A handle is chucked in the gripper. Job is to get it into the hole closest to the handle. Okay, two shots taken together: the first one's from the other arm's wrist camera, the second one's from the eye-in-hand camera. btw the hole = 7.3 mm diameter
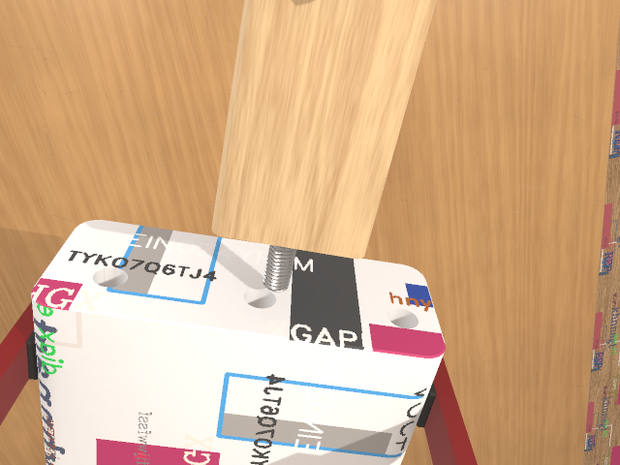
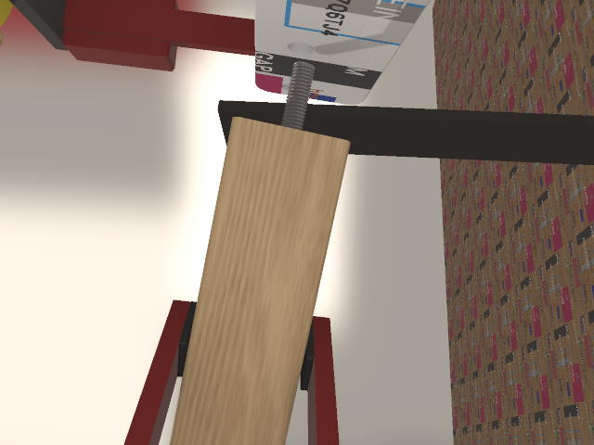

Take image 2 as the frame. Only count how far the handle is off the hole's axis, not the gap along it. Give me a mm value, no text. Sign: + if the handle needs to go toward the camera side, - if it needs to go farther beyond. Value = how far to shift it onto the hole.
3.1
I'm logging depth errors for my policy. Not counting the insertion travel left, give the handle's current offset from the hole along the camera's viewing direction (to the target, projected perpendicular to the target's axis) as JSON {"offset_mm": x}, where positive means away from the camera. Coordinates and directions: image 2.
{"offset_mm": 3.1}
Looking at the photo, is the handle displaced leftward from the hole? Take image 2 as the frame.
No
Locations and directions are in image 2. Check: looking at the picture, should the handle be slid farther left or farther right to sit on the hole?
Farther left
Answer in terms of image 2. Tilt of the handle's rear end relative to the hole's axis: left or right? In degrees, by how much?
3° left
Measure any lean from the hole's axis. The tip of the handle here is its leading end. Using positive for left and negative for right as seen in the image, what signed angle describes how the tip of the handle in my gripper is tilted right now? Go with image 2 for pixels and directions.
-3°
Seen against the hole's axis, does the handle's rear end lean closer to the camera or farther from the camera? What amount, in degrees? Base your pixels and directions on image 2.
1° farther
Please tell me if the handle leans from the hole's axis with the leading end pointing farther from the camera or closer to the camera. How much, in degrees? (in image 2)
1° closer
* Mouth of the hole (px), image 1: (260, 298)
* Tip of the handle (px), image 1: (275, 284)
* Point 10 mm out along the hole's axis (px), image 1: (266, 261)
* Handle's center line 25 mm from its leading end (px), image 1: (295, 188)
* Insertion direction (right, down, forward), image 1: [-0.17, 0.85, 0.50]
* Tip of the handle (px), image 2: (304, 65)
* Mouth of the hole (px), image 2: (301, 48)
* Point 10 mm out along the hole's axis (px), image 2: (296, 85)
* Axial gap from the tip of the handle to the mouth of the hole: 3.3 mm
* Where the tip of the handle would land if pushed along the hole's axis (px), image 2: (306, 53)
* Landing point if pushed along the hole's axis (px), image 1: (273, 295)
